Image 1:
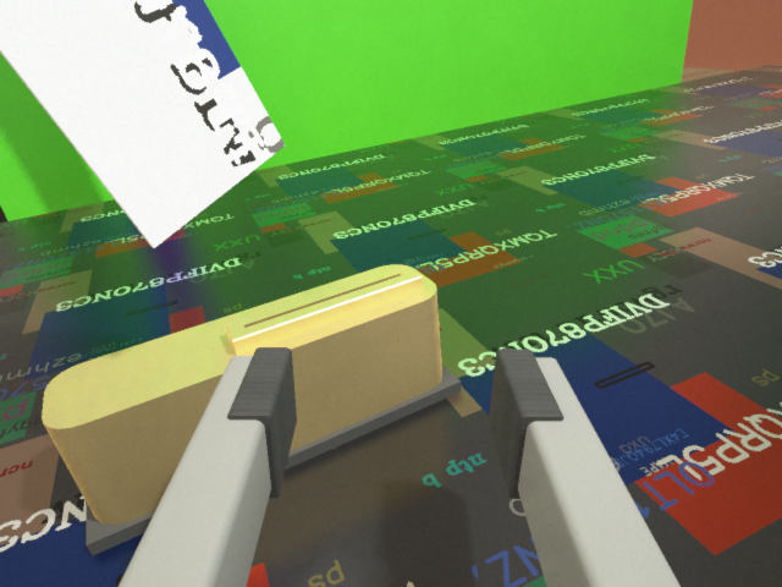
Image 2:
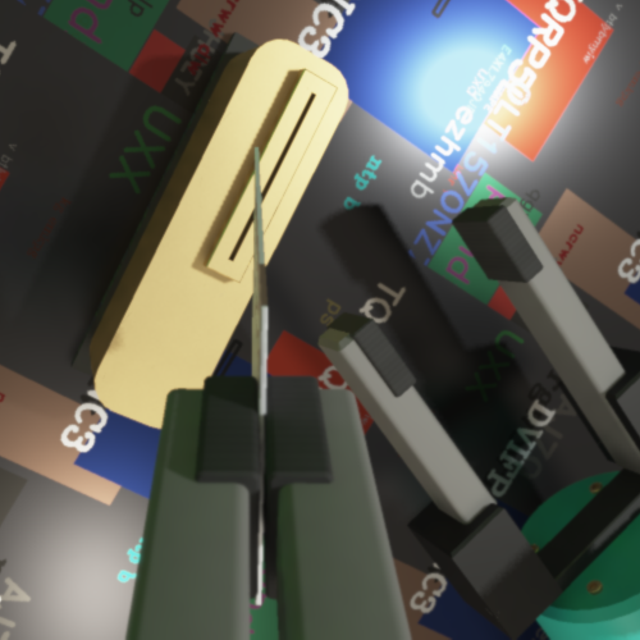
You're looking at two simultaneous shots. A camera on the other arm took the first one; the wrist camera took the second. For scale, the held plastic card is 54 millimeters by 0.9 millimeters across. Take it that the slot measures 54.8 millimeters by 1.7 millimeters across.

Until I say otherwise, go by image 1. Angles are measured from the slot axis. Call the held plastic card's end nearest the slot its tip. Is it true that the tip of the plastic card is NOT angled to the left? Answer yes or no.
yes
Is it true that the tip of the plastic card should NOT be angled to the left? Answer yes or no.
no
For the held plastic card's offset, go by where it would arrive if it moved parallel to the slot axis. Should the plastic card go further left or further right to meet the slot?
right
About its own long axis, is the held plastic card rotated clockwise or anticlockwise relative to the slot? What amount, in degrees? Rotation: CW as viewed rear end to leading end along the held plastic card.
29 degrees anticlockwise
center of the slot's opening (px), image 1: [327, 298]
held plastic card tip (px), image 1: [226, 191]
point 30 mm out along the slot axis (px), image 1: [311, 211]
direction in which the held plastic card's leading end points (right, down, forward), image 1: [0.41, 0.77, 0.49]
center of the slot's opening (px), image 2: [272, 177]
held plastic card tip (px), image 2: [255, 254]
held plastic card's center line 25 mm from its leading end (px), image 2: [256, 297]
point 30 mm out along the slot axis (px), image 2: [302, 183]
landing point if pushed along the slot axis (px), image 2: [222, 234]
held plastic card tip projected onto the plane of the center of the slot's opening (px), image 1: [257, 312]
